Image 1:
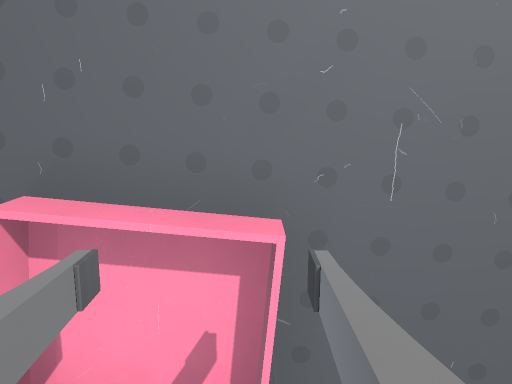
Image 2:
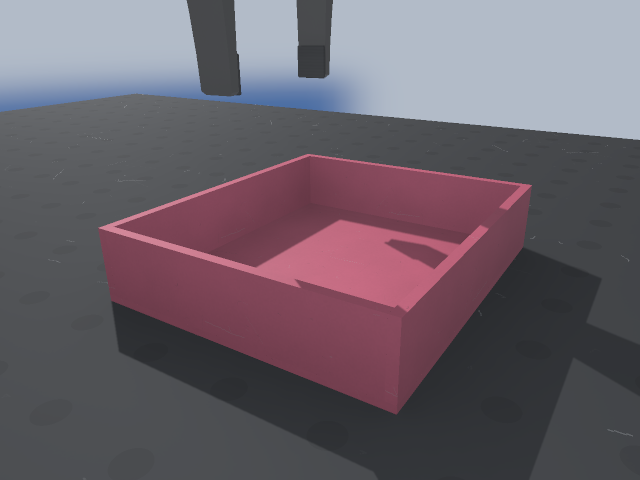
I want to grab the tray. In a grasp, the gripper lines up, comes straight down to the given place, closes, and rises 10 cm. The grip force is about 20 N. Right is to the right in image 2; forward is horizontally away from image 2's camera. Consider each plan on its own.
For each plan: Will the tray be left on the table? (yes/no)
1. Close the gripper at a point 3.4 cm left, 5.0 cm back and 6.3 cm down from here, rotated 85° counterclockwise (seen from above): no
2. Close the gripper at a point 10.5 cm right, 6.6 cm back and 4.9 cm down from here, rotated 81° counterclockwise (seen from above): no
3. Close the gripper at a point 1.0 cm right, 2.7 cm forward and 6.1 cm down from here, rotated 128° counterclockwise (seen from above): yes
